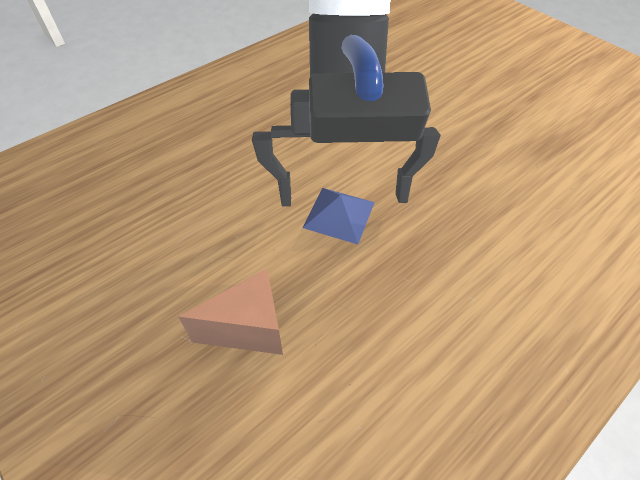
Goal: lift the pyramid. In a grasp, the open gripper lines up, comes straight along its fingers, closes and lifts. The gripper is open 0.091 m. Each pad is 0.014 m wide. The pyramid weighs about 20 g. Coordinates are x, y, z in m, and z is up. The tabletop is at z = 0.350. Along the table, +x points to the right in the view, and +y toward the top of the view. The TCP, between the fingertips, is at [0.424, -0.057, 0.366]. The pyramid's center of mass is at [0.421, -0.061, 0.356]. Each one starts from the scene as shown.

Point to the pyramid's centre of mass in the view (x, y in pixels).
[339, 210]

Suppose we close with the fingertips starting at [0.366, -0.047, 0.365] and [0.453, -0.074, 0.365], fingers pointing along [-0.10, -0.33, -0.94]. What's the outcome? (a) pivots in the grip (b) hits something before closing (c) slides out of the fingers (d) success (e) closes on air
c

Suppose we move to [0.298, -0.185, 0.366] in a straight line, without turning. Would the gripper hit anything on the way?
Yes.

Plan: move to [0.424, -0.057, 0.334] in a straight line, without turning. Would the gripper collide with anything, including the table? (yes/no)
yes
